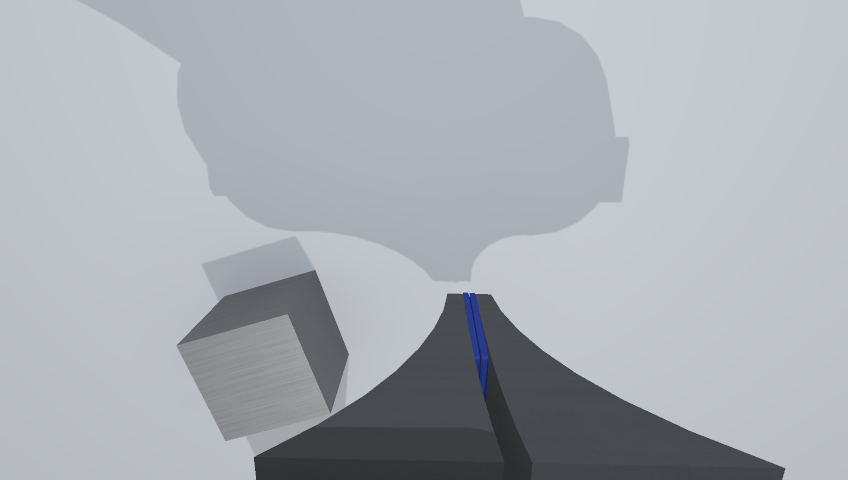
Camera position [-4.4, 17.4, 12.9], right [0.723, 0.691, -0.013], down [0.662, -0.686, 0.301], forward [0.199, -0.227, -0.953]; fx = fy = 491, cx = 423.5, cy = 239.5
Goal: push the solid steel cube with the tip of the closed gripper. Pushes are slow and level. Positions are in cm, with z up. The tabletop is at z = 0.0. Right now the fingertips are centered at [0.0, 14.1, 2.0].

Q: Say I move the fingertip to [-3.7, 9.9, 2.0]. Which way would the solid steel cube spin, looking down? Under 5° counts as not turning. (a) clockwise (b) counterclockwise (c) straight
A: b
